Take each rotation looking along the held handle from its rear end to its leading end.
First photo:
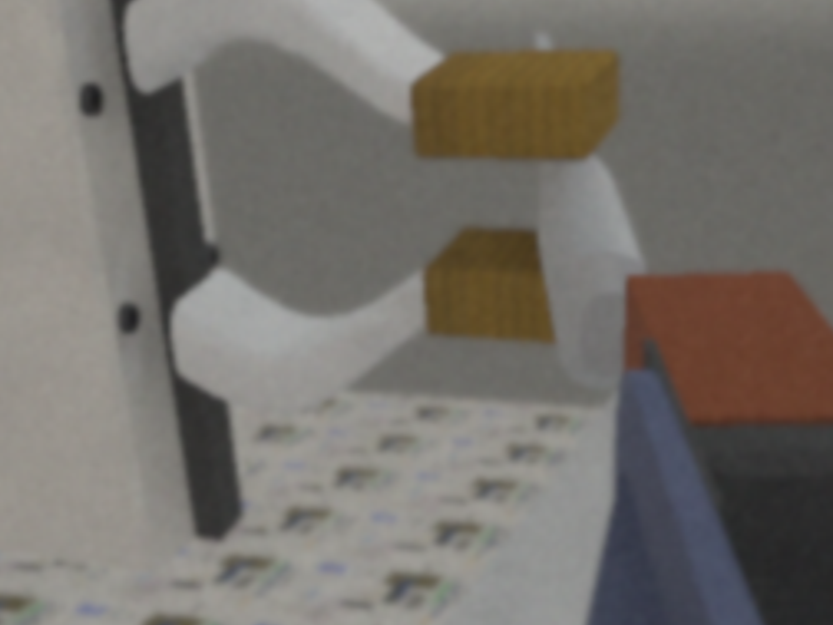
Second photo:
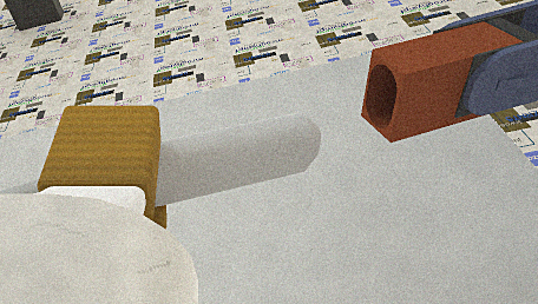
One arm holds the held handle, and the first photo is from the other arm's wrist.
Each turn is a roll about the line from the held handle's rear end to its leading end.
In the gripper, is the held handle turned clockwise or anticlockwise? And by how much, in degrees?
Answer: anticlockwise, 2°
